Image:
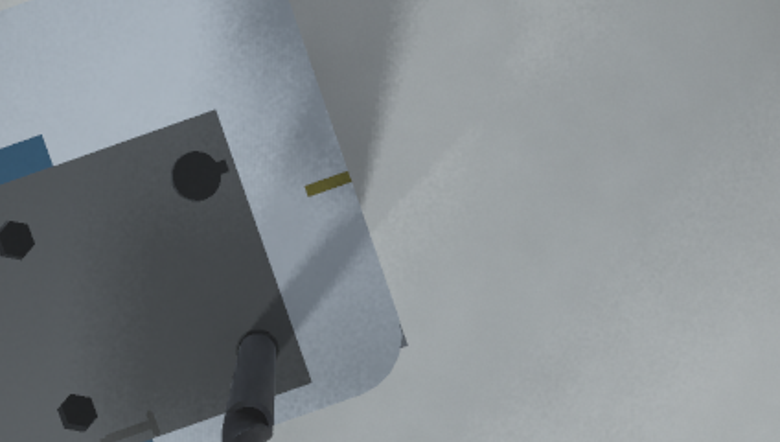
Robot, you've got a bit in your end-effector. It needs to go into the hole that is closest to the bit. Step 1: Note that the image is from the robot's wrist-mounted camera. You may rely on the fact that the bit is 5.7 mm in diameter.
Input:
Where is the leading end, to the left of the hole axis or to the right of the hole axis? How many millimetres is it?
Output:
0.0 mm
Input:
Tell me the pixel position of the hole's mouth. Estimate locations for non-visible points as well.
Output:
(257,350)
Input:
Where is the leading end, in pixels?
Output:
(257,351)
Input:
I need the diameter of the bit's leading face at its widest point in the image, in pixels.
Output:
30
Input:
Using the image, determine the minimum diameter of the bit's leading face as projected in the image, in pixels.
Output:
29
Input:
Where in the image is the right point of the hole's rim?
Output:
(276,352)
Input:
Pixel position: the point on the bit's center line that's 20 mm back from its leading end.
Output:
(252,393)
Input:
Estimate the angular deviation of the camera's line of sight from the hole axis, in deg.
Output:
15.1
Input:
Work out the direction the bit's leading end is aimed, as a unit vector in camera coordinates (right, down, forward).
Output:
[0.00, -0.04, 1.00]
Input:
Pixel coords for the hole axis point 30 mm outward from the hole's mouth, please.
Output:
(250,419)
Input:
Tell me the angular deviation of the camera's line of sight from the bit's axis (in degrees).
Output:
15.0
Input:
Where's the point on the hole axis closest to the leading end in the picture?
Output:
(257,352)
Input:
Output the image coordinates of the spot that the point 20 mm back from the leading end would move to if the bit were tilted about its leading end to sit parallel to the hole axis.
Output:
(253,393)
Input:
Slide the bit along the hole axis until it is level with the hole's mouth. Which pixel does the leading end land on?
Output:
(257,349)
